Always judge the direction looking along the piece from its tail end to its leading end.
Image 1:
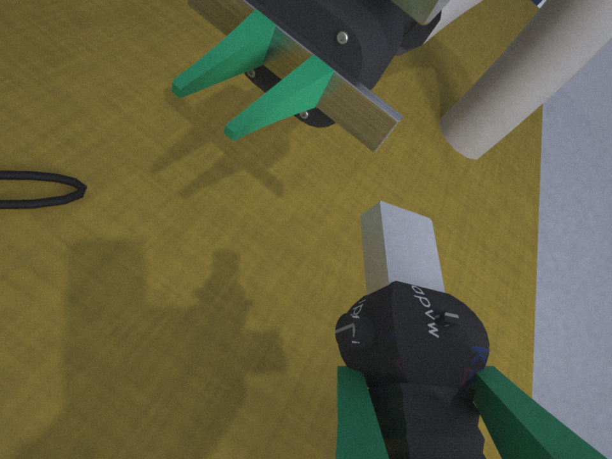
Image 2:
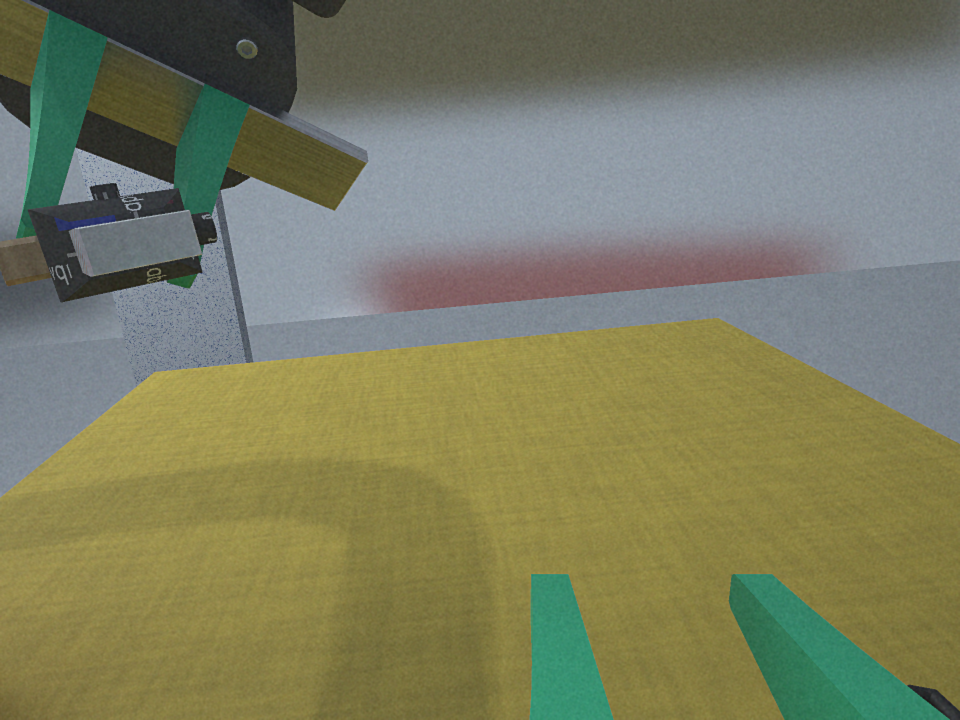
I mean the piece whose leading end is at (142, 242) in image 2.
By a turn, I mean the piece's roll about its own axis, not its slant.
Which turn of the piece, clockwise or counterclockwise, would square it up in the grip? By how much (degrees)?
31° counterclockwise
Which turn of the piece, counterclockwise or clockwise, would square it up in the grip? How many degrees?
31° counterclockwise
